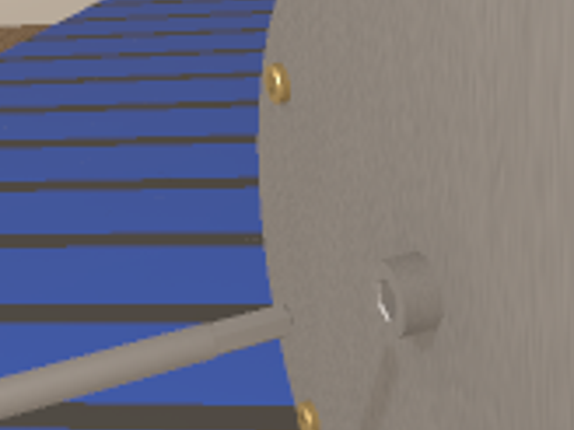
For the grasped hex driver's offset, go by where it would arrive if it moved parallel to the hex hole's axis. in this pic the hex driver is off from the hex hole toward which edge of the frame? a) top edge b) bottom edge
a
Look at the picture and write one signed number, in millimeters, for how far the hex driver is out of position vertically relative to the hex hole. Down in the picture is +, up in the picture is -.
-0.7 mm
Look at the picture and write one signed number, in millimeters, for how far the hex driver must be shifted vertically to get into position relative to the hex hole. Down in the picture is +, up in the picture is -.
+0.7 mm
